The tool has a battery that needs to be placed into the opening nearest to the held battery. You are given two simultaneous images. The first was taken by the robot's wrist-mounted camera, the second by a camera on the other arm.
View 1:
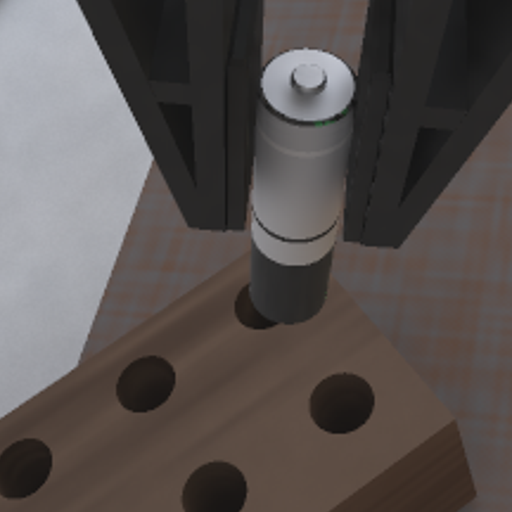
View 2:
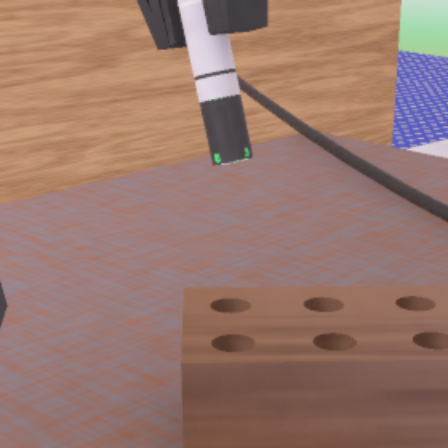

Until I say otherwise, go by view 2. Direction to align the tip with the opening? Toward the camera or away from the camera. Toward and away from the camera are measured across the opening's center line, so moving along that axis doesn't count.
toward

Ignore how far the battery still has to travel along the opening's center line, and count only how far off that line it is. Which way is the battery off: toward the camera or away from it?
Away from the camera, 2.1 mm.

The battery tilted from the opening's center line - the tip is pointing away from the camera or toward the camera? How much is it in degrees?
toward, 12°

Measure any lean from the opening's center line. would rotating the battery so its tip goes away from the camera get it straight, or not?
yes

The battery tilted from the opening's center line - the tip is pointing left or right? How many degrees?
right, 12°

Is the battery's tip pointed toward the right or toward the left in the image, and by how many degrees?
Toward the right, 12°

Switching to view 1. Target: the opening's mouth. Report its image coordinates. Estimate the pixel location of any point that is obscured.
(341,402)

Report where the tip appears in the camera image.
(288,290)

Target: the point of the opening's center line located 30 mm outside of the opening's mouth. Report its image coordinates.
(298,307)

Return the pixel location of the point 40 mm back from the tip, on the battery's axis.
(305,108)

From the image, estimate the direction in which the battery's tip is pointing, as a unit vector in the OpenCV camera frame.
[-0.03, 0.57, 0.82]

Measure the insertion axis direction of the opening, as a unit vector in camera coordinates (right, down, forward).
[0.26, 0.61, 0.75]

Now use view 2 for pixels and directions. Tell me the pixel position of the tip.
(233,162)

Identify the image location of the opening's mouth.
(230,305)

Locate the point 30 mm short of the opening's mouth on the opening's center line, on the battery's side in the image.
(230,195)

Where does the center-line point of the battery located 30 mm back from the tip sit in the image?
(207,40)

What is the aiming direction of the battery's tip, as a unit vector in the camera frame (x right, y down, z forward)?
[0.20, 0.95, 0.24]

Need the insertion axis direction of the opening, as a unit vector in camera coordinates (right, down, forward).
[-0.01, 0.90, 0.44]

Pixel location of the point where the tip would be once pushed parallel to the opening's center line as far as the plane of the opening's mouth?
(233,302)

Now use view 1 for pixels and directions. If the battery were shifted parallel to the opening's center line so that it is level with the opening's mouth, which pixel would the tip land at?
(344,415)
